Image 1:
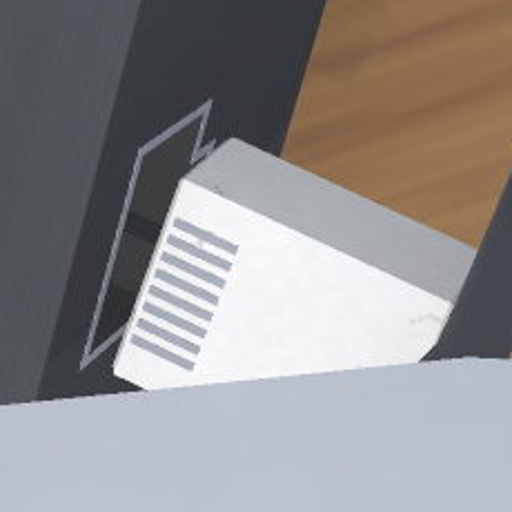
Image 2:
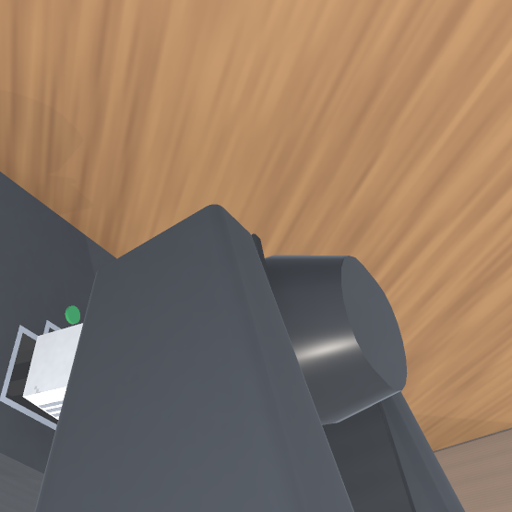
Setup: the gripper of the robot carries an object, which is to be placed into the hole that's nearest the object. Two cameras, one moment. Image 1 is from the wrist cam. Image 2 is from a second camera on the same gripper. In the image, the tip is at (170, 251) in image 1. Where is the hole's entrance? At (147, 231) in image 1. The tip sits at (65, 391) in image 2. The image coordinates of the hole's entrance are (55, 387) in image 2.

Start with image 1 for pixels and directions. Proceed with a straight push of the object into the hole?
No. Tilt the object's back end 5° toward the camera, pivoting on its tip. Twist it 2° counterclockwise, as seen from its back end. Shift the object 1 mm away from the camera. Then guide it straight in.
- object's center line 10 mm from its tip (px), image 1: (343, 332)
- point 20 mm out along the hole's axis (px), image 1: (494, 386)
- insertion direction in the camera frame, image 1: [-0.92, -0.36, 0.16]
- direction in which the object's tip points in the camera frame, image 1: [-0.91, -0.40, 0.09]
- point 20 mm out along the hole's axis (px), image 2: (209, 356)
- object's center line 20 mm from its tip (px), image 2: (233, 354)
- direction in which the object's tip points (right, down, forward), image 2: [-0.78, 0.34, 0.53]
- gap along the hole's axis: 2 mm
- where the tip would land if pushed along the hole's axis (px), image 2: (54, 394)
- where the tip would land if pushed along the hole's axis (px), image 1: (140, 238)
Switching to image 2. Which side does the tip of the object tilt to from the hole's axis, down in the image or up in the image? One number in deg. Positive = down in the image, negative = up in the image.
+1
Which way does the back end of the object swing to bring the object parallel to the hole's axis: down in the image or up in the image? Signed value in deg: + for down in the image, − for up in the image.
+1
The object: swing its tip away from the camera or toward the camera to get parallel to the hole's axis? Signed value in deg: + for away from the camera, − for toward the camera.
+5
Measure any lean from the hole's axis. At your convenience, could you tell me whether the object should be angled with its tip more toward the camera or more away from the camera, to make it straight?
Away
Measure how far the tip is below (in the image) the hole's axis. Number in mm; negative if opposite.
+1
